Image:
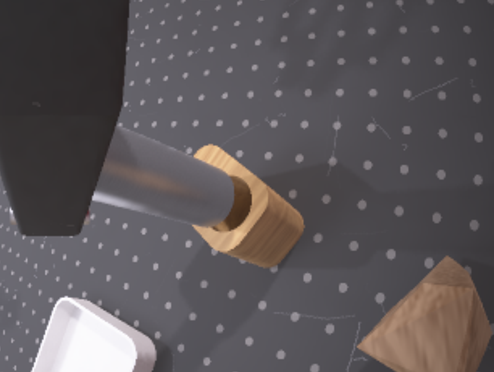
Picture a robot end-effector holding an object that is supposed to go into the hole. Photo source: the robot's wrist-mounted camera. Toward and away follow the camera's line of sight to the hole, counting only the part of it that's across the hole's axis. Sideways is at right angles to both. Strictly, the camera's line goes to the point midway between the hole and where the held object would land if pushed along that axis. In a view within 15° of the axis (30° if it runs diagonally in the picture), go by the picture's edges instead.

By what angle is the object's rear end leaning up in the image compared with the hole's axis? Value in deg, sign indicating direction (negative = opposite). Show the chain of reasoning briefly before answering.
Tip at (211, 198)
50 mm back along its center line: (140, 174)
If it were straight, that would be at (147, 163)
The difference has a component of 12.7 px down in the image
At about 2.45 px/mm, that's 12.7 / 2.45 = 5.2 mm
Its rear end leans asin(5.2 / 50) = 6° that way, so its tip points up in the image
So: -6
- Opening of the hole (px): (226, 203)
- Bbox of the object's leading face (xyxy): [191, 172, 233, 224]
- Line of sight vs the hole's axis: 33°
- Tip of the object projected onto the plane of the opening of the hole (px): (225, 205)
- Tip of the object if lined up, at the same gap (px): (212, 195)
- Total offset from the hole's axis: 1.4 mm
